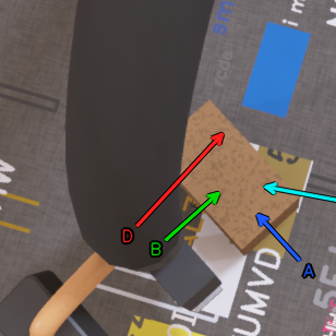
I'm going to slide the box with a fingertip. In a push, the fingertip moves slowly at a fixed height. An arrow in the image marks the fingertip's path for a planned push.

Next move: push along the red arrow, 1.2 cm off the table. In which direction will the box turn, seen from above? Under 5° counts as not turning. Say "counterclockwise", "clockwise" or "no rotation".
clockwise
